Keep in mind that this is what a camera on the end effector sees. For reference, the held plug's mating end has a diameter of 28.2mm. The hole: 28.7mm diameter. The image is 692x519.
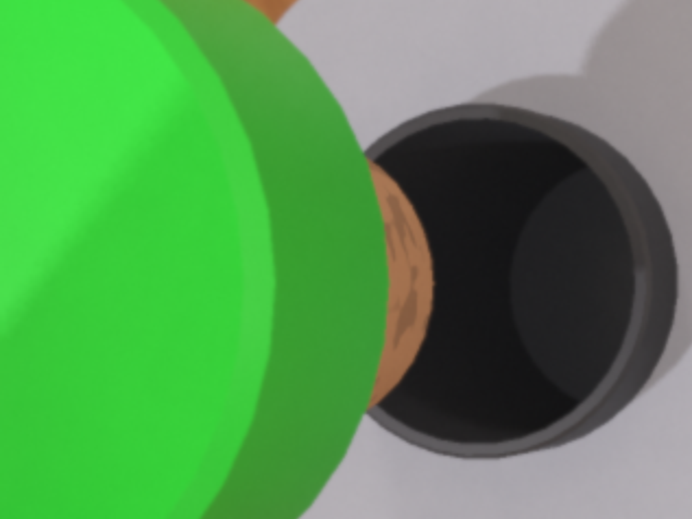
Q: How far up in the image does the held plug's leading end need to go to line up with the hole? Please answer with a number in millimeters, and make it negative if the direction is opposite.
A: +0.6
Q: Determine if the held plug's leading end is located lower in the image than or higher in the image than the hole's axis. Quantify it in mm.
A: Lower, 0.6 mm
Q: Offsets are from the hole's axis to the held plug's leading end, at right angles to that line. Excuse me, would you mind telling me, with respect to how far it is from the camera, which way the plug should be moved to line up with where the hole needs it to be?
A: Nearer the camera
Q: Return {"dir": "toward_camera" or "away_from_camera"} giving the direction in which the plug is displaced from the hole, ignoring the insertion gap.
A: {"dir": "away_from_camera"}
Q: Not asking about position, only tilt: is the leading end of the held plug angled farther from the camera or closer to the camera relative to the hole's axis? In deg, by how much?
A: Farther, 4°
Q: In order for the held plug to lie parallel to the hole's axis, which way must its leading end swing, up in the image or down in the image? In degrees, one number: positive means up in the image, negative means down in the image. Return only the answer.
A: 0
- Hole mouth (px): (476, 281)
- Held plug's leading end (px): (281, 283)
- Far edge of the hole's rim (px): (321, 277)
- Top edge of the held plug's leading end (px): (284, 130)
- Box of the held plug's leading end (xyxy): [132, 131, 432, 436]
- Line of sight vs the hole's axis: 25°
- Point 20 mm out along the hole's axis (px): (358, 277)
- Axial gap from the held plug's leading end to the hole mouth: 25.2 mm
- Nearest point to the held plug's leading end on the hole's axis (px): (321, 276)
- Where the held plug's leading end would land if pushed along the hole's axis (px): (443, 287)
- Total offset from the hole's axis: 3.1 mm
